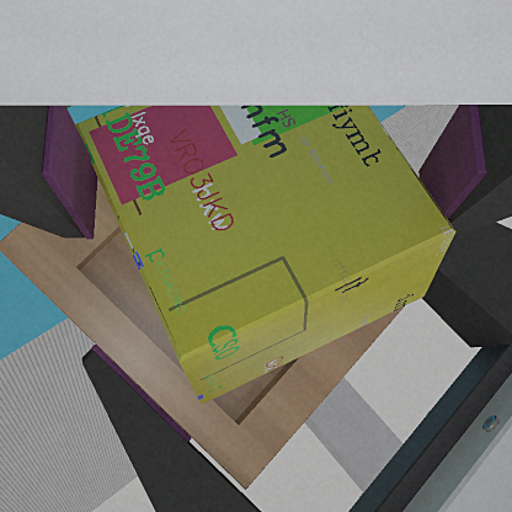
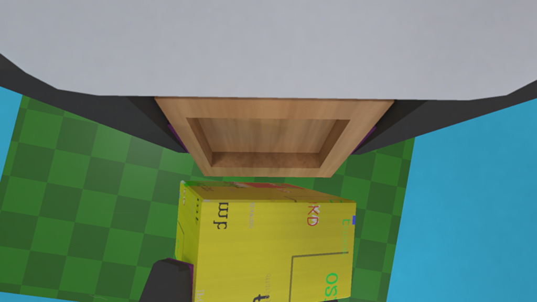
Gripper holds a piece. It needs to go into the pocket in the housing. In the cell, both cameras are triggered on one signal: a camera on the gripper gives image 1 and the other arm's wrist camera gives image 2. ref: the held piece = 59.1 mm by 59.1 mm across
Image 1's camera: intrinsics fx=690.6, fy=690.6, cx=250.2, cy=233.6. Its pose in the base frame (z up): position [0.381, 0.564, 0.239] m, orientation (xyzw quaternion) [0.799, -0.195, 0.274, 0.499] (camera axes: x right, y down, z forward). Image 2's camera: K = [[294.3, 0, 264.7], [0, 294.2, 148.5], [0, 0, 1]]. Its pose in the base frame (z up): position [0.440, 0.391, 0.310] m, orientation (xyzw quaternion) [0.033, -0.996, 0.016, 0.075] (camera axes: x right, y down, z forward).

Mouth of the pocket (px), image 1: (234, 266)
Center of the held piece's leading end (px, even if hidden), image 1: (260, 248)
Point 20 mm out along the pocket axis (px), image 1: (246, 256)
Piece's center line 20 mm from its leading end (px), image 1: (258, 212)
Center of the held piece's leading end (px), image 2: (257, 189)
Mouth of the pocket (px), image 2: (266, 148)
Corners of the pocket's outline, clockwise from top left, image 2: (185, 117), (350, 119), (319, 168), (211, 167)
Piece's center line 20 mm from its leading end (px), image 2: (254, 234)
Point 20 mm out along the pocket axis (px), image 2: (266, 190)
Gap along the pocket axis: 20 mm
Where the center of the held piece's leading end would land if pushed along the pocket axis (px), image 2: (258, 147)
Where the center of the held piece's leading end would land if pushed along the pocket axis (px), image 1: (248, 259)
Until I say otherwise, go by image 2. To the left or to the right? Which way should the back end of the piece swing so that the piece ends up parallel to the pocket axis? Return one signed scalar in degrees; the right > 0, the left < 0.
3.4
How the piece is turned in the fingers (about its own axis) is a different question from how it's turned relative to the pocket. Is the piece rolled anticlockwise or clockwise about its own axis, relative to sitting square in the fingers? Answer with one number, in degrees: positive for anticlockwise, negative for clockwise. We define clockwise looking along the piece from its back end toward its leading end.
24.9
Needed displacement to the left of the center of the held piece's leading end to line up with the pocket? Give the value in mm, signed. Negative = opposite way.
-4
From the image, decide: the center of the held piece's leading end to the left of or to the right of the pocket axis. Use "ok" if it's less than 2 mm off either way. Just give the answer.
Left
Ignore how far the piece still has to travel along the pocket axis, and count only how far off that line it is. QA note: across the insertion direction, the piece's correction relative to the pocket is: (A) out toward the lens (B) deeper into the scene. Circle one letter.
B
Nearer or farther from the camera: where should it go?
farther
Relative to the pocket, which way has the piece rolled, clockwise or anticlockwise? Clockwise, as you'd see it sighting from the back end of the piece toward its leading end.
Clockwise
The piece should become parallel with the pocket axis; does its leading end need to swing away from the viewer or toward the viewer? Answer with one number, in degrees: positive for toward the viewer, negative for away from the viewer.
-19.8
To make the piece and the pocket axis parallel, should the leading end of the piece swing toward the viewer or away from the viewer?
Away
